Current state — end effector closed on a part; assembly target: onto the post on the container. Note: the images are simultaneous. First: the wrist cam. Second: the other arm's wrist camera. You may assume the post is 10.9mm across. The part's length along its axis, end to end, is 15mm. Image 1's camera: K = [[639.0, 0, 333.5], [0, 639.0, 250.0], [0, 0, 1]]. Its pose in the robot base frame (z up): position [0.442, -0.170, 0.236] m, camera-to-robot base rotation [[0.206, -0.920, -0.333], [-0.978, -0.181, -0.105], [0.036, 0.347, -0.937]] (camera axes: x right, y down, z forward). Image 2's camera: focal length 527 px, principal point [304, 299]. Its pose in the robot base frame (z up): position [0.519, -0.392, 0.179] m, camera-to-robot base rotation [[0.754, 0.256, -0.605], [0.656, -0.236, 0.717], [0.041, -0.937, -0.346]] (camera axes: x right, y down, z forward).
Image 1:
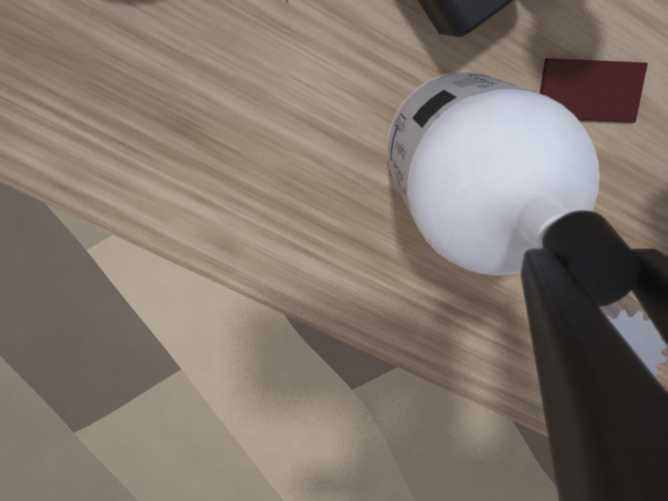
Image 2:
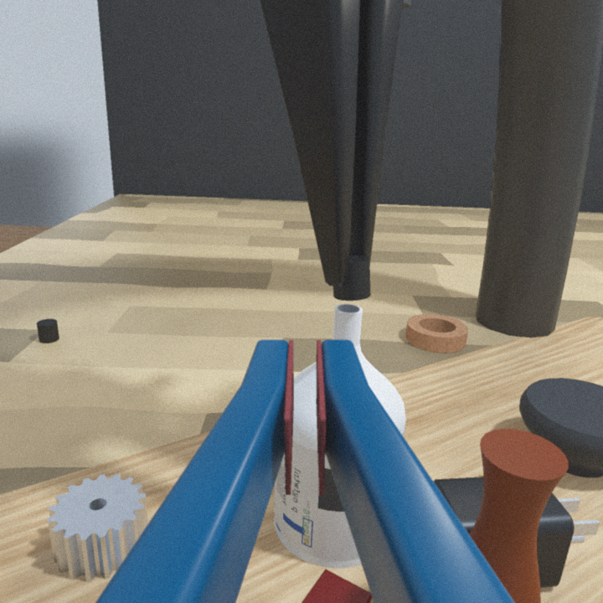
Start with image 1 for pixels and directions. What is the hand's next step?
Swing the part's back end 2.0 degrees to the right and 8.1 degrees toward the top of the picture, pivoting on its leading end. Move the part 0.8 mm to the left and 1.5 mm toward the bottom of the picture. Then slide it straight on.
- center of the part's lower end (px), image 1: [576, 240]
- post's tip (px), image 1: [562, 238]
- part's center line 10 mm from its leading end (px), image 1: [593, 263]
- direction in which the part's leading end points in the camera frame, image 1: [0.00, -0.48, 0.88]
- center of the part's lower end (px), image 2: [352, 296]
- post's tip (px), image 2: [348, 308]
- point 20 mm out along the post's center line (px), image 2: [352, 259]
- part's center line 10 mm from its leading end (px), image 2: [351, 270]
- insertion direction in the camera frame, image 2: [-0.04, 0.94, 0.35]
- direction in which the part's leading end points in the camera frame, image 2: [0.07, 0.97, 0.25]
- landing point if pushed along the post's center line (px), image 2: [351, 309]
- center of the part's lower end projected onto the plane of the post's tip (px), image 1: [566, 231]
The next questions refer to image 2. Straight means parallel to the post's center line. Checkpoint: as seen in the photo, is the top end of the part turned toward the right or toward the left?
left
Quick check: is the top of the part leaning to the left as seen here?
Yes.
